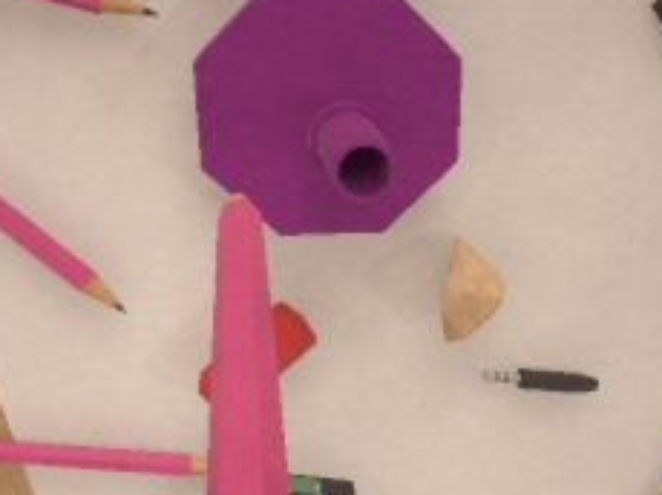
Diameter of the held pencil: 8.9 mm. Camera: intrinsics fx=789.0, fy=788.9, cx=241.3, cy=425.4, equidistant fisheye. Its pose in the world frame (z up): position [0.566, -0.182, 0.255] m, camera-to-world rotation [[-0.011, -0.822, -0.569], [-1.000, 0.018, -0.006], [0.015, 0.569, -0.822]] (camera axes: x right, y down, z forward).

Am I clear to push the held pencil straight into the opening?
No. Move the held pencil 29.2 mm right and 9.6 mm away from the camera. Then guide it straight in.
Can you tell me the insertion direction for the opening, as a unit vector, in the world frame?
[0.00, 0.00, -1.00]
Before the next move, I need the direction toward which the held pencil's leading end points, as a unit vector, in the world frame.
[0.00, 0.00, -1.00]
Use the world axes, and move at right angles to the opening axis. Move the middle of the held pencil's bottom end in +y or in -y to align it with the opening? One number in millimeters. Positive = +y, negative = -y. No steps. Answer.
-30.7
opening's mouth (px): (365, 171)
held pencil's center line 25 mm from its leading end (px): (239, 233)
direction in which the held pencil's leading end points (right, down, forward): [-0.01, -0.57, 0.82]
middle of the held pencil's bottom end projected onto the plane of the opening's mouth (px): (237, 169)
